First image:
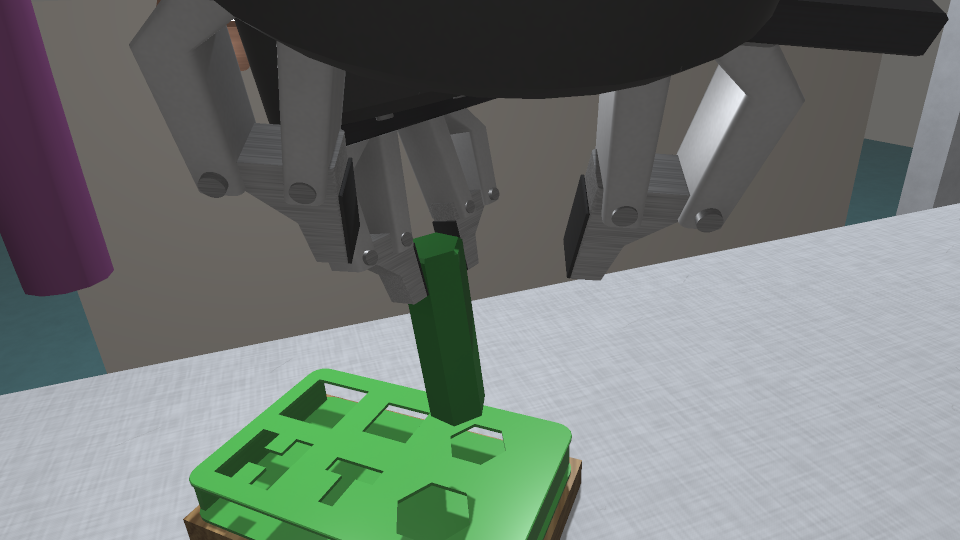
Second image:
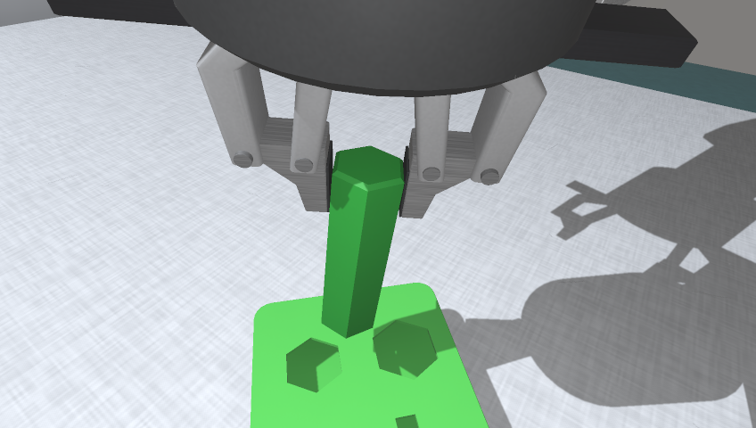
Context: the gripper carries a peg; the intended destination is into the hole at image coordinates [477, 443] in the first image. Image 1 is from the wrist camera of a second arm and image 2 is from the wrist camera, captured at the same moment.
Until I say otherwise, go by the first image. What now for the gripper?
Tilt the peg's top 4° right and 4° to the far side, pivoting on its tip. Twist it 13° counterclockwise, as seen from its top. Move the peg 0.67 cm right and 1.40 cm to the far side. Then guide it straight in.
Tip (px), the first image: [458, 407]
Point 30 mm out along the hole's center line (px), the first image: [474, 386]
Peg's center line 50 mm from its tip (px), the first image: [439, 299]
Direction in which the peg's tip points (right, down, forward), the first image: [0.12, 0.88, 0.47]
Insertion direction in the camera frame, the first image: [0.05, 0.91, 0.40]
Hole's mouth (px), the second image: [313, 363]
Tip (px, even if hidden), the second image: [347, 314]
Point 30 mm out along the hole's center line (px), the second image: [308, 322]
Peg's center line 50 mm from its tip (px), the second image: [361, 220]
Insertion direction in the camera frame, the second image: [-0.04, 0.78, 0.63]
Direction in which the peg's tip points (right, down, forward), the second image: [-0.13, 0.76, 0.64]
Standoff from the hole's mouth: 3.02 cm
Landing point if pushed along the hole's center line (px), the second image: [348, 356]
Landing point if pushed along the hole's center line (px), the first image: [463, 467]

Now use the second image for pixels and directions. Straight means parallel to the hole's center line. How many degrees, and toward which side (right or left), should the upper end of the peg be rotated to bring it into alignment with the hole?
5° to the left

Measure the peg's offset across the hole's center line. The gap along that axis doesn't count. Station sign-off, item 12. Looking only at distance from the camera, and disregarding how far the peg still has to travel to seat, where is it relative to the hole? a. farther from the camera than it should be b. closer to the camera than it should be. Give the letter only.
a

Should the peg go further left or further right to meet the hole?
left
